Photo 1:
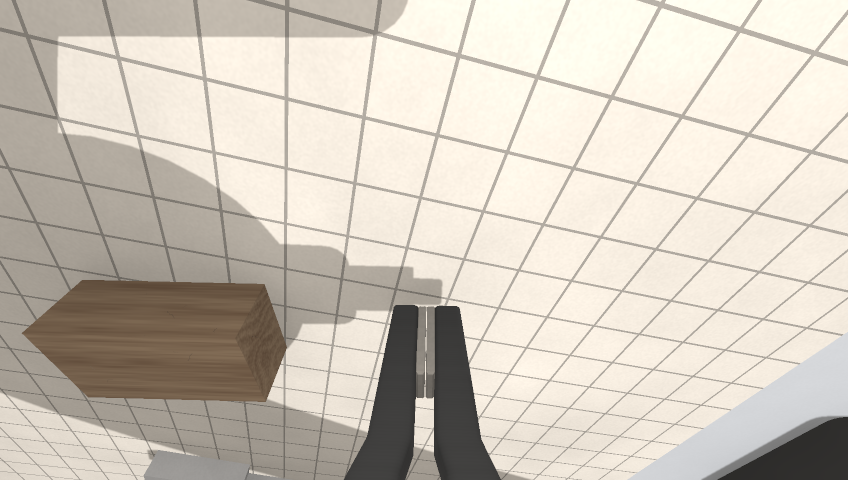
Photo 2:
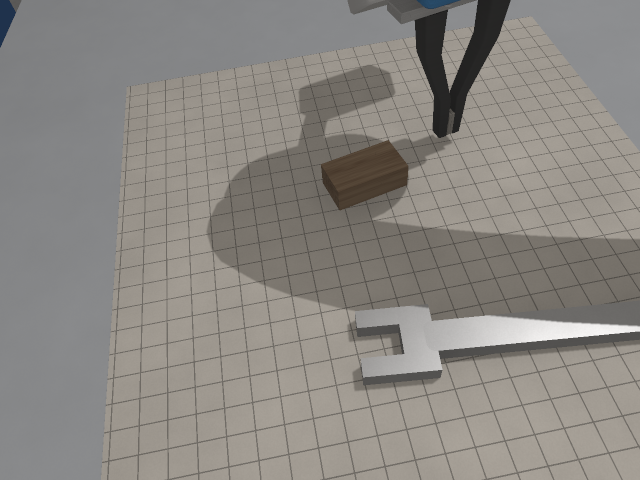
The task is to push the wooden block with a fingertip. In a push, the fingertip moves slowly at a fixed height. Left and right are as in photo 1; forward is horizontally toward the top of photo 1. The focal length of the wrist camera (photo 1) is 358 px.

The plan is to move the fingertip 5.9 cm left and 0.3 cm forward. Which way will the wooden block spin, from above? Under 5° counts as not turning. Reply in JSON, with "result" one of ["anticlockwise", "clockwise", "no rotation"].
{"result": "anticlockwise"}

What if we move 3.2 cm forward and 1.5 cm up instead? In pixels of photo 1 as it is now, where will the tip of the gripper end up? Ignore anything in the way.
(425, 256)
